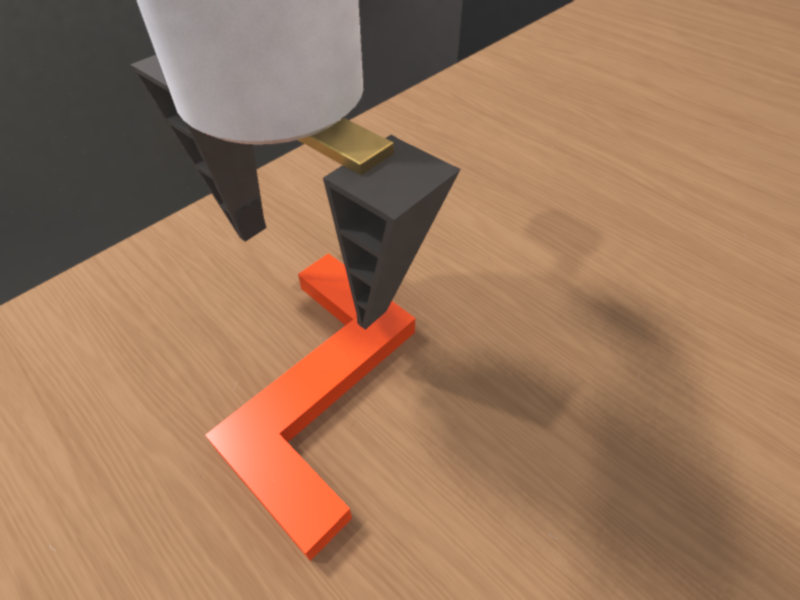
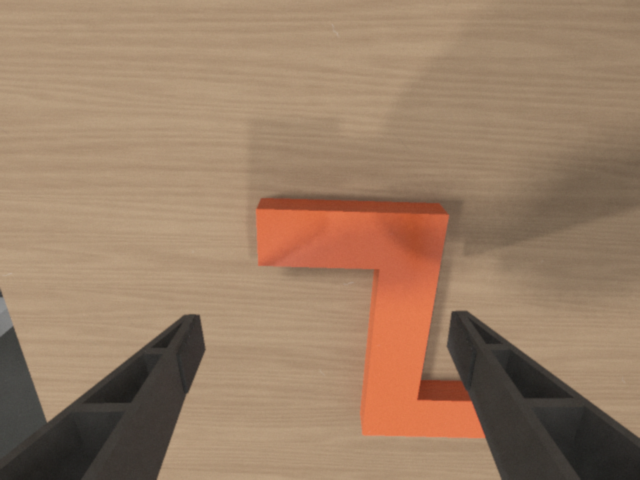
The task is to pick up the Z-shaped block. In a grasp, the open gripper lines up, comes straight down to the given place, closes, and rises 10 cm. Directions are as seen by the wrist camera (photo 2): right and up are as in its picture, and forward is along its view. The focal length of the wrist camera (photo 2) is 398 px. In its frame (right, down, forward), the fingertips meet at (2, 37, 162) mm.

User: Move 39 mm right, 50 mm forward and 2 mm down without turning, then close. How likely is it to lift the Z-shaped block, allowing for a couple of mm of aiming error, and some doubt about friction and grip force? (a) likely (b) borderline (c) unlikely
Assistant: a

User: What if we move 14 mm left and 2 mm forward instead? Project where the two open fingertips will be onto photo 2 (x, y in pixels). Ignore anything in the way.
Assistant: (170, 331) and (412, 327)

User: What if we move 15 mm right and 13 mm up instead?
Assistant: (240, 300) and (486, 297)

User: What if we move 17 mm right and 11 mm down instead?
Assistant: (245, 359) and (490, 356)

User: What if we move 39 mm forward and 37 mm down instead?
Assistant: (225, 388) and (423, 385)

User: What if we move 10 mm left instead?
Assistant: (179, 332) and (424, 328)

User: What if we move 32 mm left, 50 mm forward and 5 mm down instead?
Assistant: (171, 319) and (358, 317)
